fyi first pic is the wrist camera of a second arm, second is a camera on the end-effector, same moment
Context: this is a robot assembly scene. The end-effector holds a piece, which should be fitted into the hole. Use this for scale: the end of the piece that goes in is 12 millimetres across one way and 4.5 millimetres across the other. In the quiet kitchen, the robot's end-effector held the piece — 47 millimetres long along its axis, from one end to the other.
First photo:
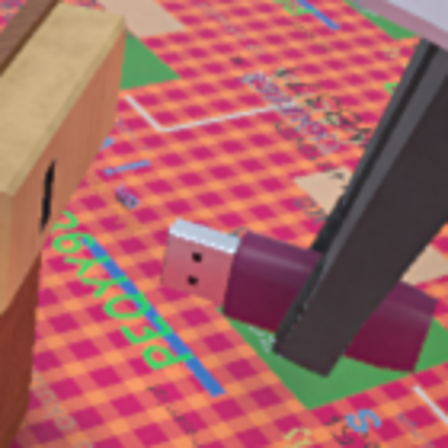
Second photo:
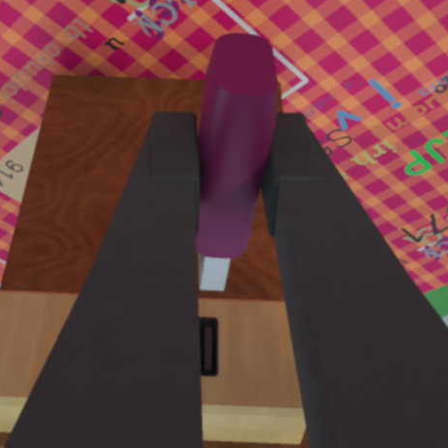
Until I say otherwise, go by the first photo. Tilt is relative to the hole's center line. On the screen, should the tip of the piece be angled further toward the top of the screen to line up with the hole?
No
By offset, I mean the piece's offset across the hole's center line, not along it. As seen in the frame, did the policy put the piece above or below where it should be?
Below
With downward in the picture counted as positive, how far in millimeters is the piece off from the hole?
+4.0 mm
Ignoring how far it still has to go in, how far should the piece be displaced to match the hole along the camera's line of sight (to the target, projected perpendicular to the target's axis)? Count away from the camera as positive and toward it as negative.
-2.5 mm
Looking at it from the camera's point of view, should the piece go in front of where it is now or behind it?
front
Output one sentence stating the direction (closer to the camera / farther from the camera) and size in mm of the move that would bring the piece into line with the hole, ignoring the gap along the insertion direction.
Move it 2.5 mm closer to the camera.
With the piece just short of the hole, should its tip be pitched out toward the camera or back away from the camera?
Out toward the camera
